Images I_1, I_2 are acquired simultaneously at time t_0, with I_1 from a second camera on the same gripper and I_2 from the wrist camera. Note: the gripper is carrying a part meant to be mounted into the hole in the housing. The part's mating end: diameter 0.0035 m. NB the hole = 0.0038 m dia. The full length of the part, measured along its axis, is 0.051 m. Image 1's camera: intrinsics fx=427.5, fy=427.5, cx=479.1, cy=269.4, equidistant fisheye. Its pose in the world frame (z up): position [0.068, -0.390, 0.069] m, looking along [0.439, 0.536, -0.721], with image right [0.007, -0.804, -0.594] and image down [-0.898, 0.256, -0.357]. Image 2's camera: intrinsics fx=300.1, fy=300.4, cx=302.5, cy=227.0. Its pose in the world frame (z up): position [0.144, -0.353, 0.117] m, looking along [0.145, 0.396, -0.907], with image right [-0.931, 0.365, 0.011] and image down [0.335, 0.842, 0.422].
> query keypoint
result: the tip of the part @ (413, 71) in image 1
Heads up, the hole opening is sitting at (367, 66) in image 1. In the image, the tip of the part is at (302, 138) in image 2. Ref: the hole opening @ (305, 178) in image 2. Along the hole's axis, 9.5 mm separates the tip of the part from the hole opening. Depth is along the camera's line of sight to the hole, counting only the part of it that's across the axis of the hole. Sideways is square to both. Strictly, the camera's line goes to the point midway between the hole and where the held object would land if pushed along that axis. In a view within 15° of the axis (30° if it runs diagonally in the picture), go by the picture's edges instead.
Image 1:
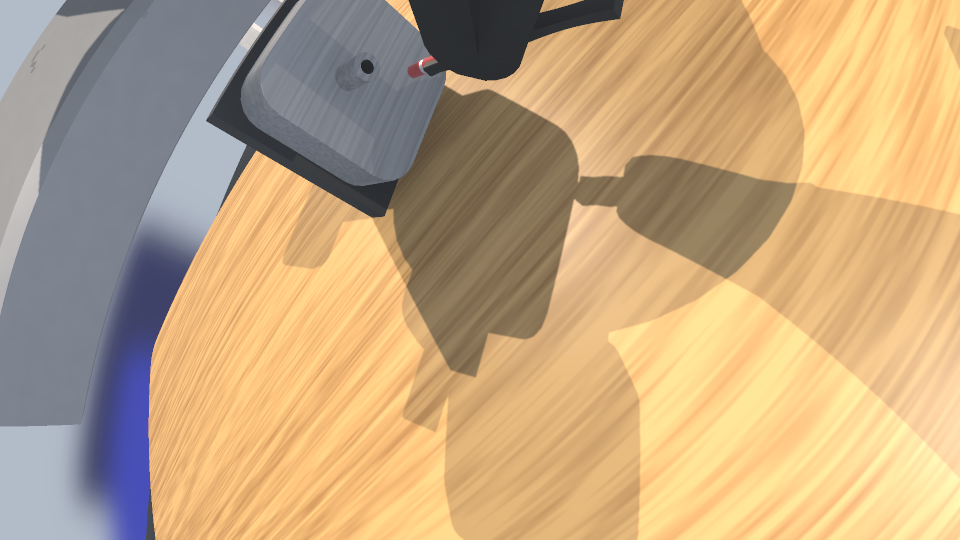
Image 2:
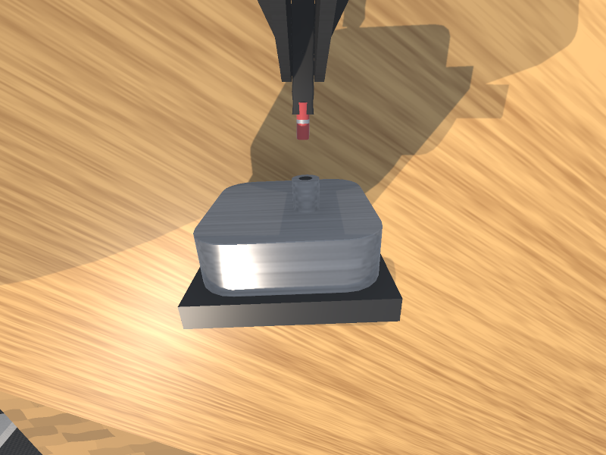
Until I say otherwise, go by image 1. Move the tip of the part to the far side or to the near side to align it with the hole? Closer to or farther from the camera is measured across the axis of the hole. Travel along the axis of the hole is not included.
Near side

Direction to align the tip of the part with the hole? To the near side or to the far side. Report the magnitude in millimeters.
4 mm to the near side

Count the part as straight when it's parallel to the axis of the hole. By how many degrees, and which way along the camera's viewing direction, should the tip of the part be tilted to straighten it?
3° toward the camera

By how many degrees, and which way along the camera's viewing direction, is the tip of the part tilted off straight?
3° away from the camera

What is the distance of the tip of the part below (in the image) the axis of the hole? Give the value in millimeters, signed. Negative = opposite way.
6
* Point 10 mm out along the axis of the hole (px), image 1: (393, 53)
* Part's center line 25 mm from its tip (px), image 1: (495, 40)
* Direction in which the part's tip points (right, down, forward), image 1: [-0.73, -0.08, 0.68]
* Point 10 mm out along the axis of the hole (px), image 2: (304, 141)
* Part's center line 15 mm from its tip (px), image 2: (302, 79)
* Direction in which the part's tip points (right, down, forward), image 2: [0.00, 0.89, 0.45]
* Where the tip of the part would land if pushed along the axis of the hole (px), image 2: (304, 171)
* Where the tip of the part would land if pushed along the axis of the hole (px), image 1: (388, 82)

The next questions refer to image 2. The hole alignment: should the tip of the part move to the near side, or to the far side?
Near side

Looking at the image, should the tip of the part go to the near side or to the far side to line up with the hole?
Near side
